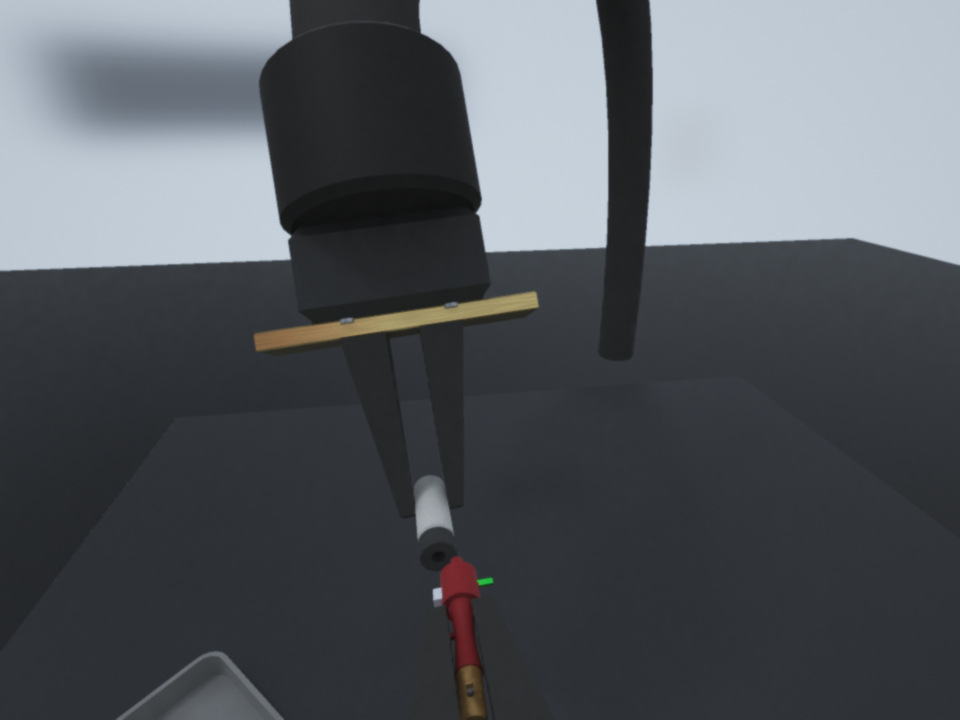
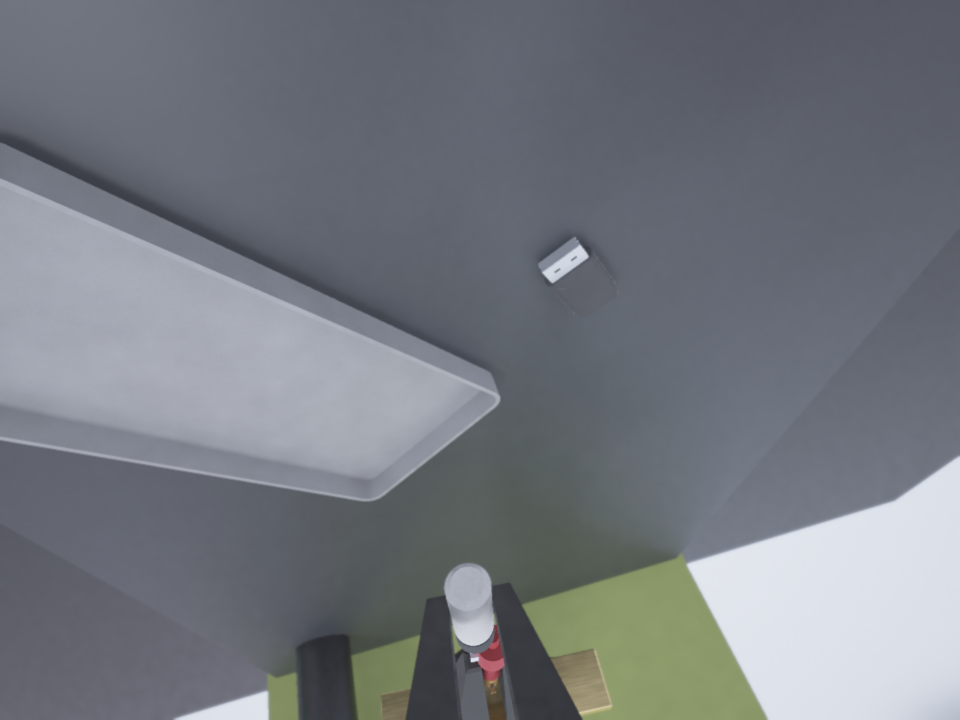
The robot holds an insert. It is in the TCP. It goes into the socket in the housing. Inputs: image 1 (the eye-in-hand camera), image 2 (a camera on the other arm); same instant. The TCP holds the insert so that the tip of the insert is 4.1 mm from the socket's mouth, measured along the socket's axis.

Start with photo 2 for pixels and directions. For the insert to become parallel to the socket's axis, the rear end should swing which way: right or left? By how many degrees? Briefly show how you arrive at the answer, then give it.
Tip at (493, 636)
30 mm back along its center line: (491, 665)
If it were straight, that would be at (495, 664)
The difference has a component of 4.2 px left
At about 2.95 px/mm, that's 4.2 / 2.95 = 1.4 mm
Its rear end leans asin(1.4 / 30) = 3° that way, so its tip points right
=> 3 deg right
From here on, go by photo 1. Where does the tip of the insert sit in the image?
(456, 561)
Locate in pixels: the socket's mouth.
(438, 557)
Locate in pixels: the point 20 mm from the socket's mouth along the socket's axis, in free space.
(445, 610)
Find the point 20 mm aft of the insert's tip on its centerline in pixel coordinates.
(462, 617)
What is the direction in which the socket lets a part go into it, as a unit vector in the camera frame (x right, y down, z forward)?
[-0.17, -0.34, 0.93]
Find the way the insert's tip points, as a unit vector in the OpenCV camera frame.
[-0.12, -0.35, 0.93]
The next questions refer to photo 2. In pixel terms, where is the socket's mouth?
(475, 632)
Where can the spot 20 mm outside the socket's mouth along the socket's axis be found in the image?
(478, 652)
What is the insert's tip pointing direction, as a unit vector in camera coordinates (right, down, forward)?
[0.00, -0.71, -0.71]
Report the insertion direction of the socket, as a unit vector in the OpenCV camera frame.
[-0.04, -0.70, -0.71]
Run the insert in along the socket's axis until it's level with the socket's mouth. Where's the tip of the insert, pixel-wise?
(492, 632)
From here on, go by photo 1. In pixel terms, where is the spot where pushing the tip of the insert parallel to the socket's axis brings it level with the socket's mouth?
(454, 551)
